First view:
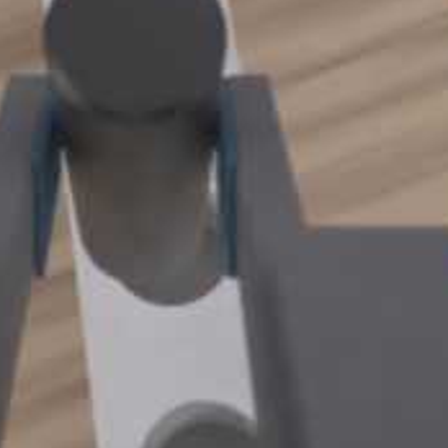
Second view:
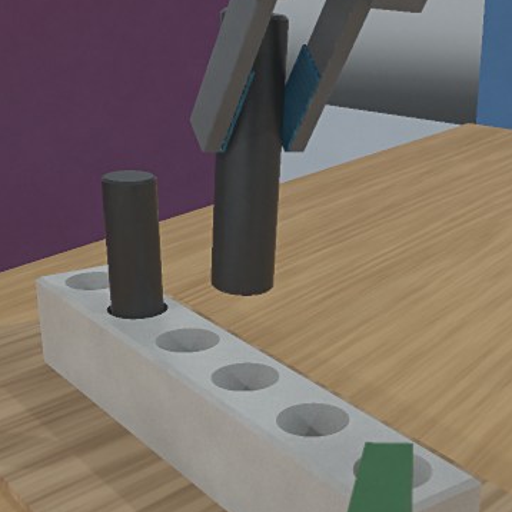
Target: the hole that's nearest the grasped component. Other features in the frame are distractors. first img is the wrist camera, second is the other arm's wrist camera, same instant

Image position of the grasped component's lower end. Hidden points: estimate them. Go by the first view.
[141, 222]
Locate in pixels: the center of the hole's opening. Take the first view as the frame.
[170, 240]
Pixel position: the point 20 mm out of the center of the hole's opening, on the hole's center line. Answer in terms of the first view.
[162, 211]
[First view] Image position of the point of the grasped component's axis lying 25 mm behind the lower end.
[139, 177]
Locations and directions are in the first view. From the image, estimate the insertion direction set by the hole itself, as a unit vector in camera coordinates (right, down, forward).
[0.07, 0.44, 0.90]
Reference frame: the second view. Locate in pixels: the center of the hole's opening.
[245, 376]
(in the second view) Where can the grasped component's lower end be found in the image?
[242, 286]
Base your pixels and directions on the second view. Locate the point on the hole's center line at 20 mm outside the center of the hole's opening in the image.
[244, 318]
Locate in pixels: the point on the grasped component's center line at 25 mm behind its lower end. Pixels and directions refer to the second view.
[246, 206]
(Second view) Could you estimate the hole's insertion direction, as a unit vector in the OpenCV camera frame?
[-0.06, 0.92, 0.38]
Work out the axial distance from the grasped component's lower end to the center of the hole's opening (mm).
32.4
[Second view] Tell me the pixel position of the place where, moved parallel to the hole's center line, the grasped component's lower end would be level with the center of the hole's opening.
[244, 383]
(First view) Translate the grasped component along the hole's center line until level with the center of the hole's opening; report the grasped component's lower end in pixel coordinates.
[156, 268]
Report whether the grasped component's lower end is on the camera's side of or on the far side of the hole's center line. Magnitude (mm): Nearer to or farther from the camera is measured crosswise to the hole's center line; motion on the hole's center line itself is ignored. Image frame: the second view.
5.2 mm to the camera's side
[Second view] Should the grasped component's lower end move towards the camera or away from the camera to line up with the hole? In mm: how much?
5.2 mm away
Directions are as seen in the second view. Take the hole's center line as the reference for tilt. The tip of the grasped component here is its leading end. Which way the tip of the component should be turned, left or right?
It should be turned to the right.
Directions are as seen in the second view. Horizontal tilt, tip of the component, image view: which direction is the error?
Left
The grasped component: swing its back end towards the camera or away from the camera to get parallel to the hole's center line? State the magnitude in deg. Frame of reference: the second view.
2° towards
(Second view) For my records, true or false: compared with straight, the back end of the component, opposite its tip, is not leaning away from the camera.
False
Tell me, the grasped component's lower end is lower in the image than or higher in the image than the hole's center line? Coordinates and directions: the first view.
lower
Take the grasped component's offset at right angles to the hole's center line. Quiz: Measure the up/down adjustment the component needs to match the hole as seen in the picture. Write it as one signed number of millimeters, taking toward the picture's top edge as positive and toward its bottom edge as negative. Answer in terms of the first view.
+4.6 mm
